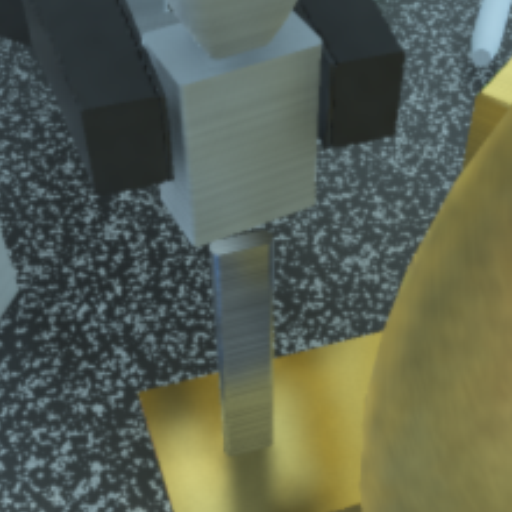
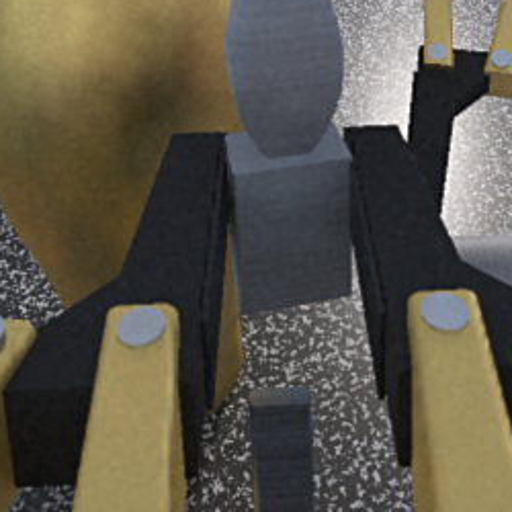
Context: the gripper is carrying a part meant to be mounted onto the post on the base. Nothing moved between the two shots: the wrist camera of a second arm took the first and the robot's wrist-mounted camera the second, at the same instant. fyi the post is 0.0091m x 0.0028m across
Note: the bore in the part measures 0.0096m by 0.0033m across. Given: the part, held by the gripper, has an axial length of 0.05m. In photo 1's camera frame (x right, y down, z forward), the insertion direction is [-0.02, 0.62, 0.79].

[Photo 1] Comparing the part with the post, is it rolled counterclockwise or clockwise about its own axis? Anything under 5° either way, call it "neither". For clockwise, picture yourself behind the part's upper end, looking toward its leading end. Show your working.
Across its leading end, its midline runs from (176, 223) to (297, 181)
Matched to the post, that would run from (172, 216) to (301, 188)
So it's rolled about 10° counterclockwise
Answer: counterclockwise
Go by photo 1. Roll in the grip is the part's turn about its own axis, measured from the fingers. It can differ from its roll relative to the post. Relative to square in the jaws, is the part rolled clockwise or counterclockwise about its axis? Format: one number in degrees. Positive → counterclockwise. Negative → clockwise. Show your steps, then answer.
Across its leading end, its midline runs from (176, 223) to (297, 181)
Square in the fingers, that would run from (172, 216) to (301, 188)
So it's rolled about 10° counterclockwise
Answer: 10
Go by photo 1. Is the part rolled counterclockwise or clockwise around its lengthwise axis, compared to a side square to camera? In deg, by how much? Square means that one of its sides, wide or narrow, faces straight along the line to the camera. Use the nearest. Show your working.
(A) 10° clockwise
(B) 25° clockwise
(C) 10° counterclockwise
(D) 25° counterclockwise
Across its leading end, its midline runs from (176, 223) to (297, 181)
Square to the camera, that would run from (170, 204) to (305, 200)
So it's rolled about 25° counterclockwise
Answer: D
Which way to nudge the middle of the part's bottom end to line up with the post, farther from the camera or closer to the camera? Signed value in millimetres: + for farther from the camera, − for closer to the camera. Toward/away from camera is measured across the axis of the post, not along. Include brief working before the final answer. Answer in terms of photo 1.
Photo 1: leading end at (238, 202), post at (241, 242)
Photo 2: leading end at (290, 281), post at (280, 396)
Let g be the gap along the axis, d the offset away from photo 1's camera, and s the offset to the right in photo 1
s ≈ -0.3 mm
In photo 1 it looks 4.8 mm out along the axis: 0.72 g + 0.69 d = 4.8
In photo 2 it looks 13.7 mm out along the axis: 0.68 g - 0.71 d + 0.21 s = 13.7
Solving: g = 13.2 mm, d = -6.8 mm
Answer: 6.8
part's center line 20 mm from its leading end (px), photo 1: (232, 58)
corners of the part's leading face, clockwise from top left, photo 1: (159, 198), (278, 158), (317, 206), (194, 250)
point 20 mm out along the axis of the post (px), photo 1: (237, 121)
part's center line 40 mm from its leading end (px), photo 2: (282, 27)
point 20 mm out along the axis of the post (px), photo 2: (275, 275)
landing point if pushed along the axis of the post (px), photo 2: (293, 357)
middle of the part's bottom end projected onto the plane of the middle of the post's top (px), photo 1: (241, 278)
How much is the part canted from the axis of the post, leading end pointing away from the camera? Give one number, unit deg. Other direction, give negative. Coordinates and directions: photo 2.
0
